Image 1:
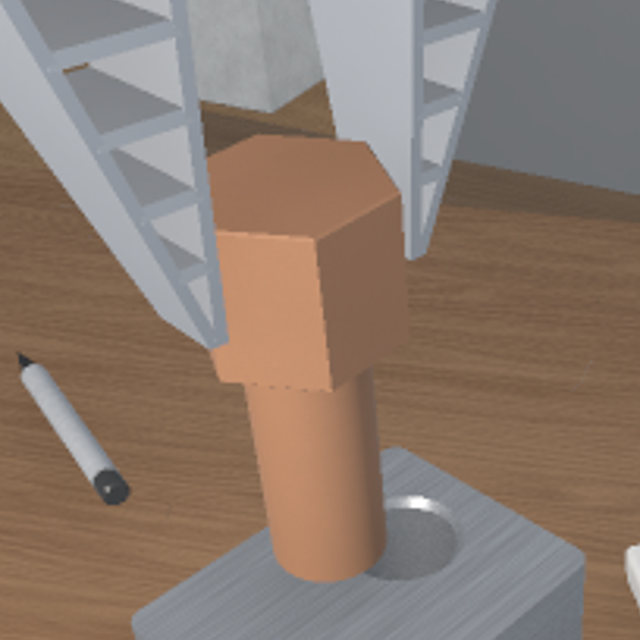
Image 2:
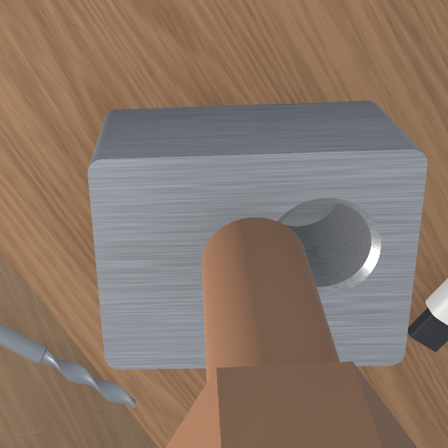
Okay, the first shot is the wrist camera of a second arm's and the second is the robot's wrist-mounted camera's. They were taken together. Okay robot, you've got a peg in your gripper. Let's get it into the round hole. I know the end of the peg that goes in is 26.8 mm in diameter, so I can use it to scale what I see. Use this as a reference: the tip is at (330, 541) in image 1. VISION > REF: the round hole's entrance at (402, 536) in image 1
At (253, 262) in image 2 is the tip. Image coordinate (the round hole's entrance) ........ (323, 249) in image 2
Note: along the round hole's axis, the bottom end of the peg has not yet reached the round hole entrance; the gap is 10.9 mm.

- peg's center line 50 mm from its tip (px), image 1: (307, 367)
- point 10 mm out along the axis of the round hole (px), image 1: (400, 506)
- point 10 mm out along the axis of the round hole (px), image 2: (331, 268)
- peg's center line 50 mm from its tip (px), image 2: (279, 410)
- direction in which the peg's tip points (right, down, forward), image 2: [0.05, -0.40, 0.91]
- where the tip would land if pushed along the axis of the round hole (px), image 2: (249, 241)
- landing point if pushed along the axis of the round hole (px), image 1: (335, 574)
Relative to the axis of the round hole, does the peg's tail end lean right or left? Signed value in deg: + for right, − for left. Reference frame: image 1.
0
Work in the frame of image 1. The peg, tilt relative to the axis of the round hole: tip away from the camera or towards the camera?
away
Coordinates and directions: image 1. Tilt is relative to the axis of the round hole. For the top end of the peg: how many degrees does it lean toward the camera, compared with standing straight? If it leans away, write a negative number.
+2°
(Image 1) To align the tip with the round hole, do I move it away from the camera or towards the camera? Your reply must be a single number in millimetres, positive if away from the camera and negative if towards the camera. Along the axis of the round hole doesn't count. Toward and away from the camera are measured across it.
10.5
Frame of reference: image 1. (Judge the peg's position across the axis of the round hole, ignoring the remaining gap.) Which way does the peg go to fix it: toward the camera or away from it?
Away from the camera, 10.5 mm.
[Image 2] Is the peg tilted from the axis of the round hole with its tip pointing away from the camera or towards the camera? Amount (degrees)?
towards, 1°
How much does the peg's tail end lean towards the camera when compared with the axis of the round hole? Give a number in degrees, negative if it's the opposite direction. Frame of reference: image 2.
-1
